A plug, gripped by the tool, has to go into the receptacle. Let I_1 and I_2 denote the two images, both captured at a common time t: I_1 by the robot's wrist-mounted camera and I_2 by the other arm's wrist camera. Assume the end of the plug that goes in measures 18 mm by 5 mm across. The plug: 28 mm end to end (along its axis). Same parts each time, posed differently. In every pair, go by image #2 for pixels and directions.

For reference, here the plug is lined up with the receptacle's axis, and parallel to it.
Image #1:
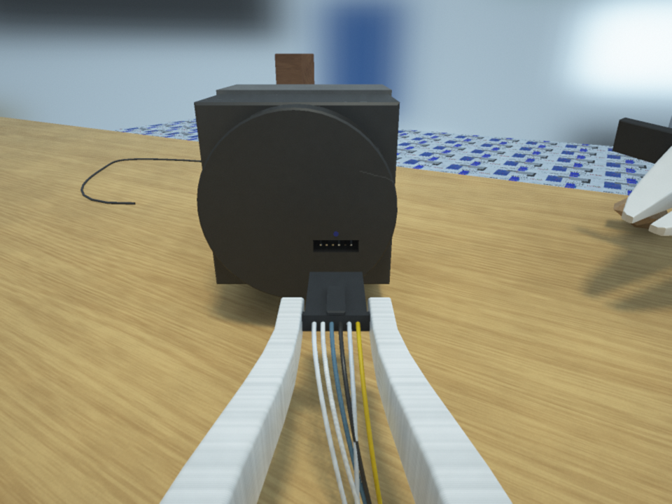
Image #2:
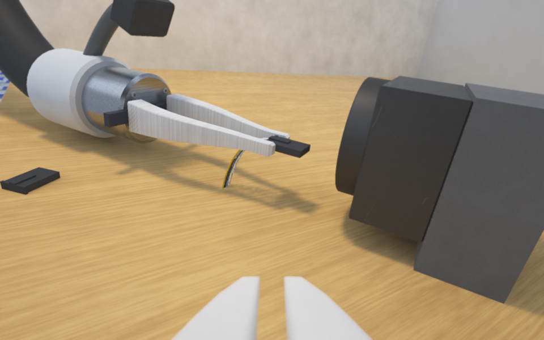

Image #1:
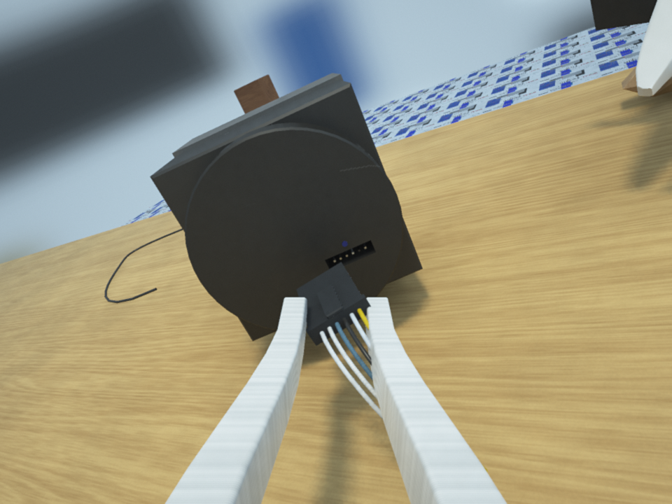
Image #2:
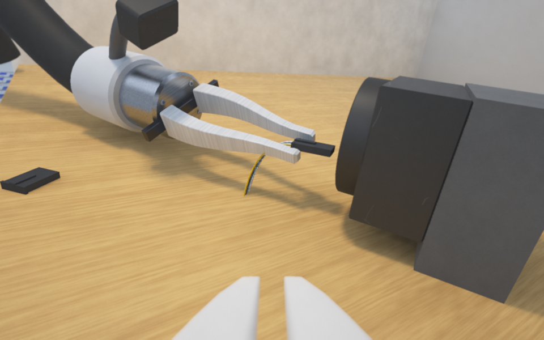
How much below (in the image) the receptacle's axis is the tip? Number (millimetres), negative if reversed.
-4.9
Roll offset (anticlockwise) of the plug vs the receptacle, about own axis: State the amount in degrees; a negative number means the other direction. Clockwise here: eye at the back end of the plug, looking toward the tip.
5
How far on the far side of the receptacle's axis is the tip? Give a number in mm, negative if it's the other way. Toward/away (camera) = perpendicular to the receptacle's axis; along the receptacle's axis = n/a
10.8
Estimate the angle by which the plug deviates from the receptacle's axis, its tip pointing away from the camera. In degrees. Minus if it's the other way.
6

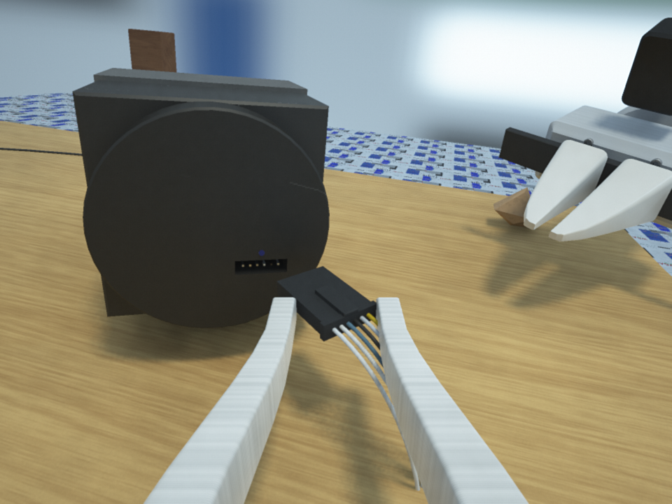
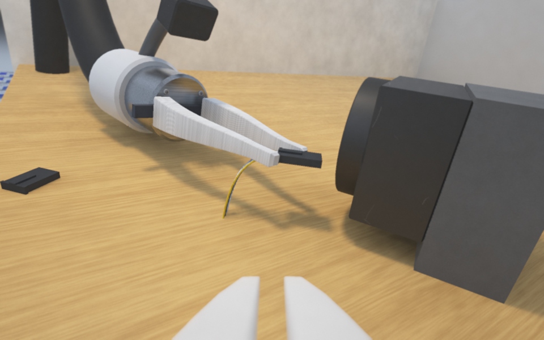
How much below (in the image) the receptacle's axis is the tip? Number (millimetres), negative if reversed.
3.3
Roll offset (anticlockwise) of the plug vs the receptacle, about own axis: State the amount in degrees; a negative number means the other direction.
5
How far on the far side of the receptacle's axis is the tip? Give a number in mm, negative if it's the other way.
-11.0
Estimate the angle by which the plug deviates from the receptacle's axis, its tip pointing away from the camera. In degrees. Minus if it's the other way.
18

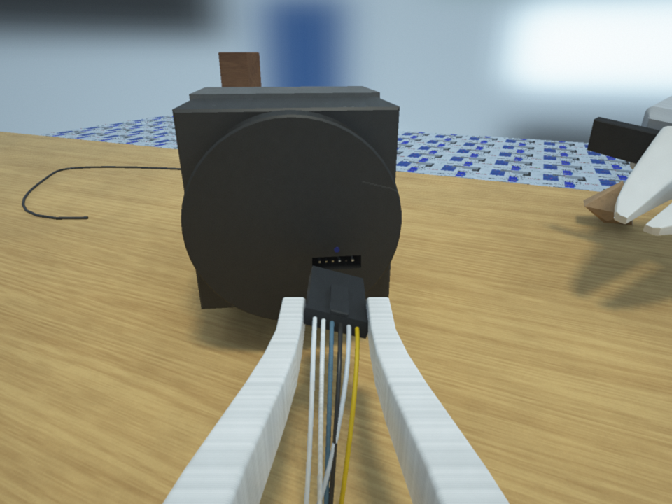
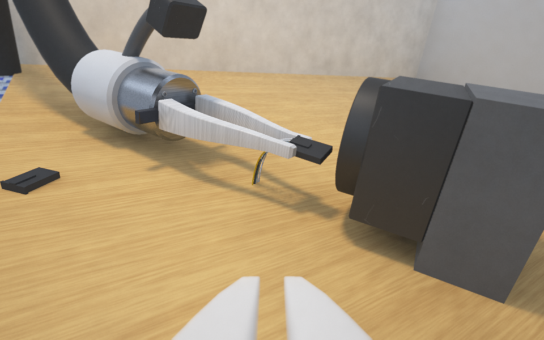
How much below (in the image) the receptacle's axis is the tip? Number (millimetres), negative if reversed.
-1.1
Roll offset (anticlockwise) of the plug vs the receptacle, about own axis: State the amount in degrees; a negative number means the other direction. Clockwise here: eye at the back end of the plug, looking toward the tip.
-16
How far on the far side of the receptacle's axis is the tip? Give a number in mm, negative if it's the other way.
1.5
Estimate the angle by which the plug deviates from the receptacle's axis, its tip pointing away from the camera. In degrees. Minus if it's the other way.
-6

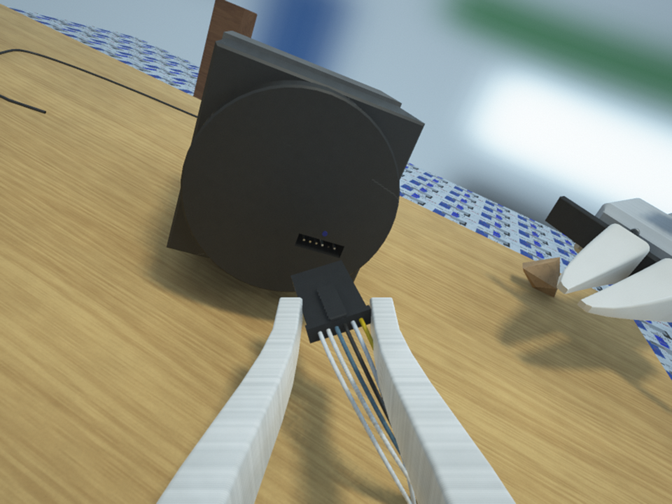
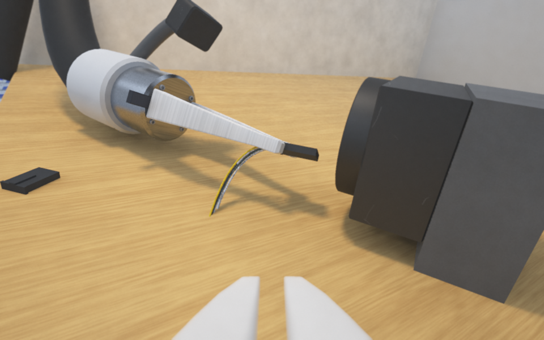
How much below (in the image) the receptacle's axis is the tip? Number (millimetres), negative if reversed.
0.6
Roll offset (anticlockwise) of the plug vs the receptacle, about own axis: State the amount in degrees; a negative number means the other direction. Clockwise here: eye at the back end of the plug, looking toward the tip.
32
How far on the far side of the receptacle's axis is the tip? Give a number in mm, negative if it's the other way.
2.7
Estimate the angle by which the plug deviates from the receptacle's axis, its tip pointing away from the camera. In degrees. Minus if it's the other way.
8

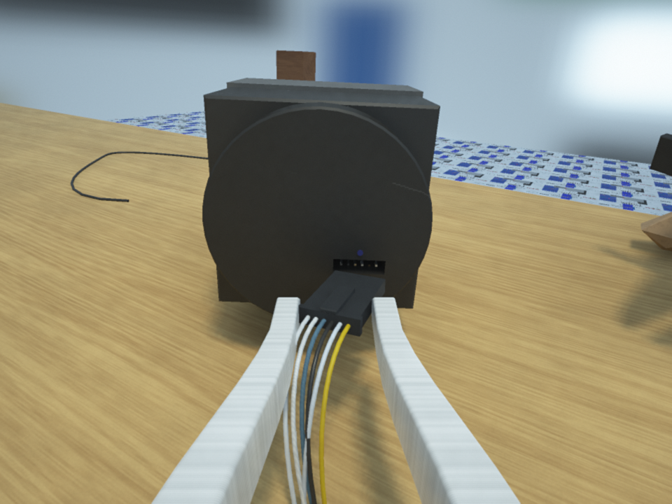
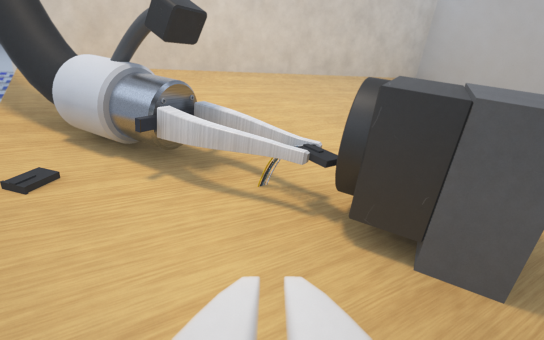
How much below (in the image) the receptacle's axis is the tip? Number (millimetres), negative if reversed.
2.4
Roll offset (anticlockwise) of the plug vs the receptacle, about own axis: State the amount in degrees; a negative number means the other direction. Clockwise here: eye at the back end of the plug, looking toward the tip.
3
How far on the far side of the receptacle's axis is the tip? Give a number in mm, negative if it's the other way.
0.7
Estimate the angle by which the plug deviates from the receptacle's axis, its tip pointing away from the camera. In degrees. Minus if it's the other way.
-20
